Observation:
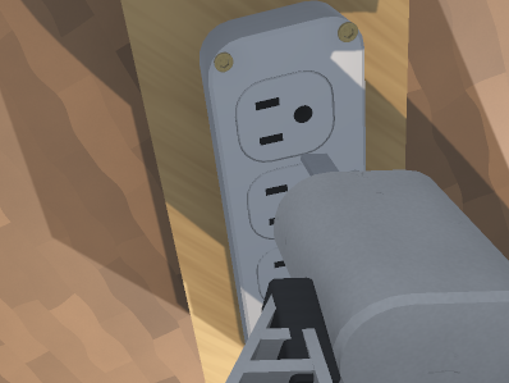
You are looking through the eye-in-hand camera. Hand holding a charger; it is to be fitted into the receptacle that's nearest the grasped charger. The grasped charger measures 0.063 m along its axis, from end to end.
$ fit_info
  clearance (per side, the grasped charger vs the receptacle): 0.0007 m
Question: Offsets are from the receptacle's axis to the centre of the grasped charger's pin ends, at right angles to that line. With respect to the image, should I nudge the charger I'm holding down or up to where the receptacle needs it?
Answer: down
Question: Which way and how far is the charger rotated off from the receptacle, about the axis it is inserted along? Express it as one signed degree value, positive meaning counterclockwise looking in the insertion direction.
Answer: -12.2°
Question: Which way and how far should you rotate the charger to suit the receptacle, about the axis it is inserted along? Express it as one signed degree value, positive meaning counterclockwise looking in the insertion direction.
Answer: +12.2°
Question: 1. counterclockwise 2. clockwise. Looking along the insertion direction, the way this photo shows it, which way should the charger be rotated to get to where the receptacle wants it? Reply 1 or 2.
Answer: 1
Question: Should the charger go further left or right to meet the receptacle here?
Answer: right
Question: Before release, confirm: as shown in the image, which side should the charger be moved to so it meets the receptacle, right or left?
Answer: Right
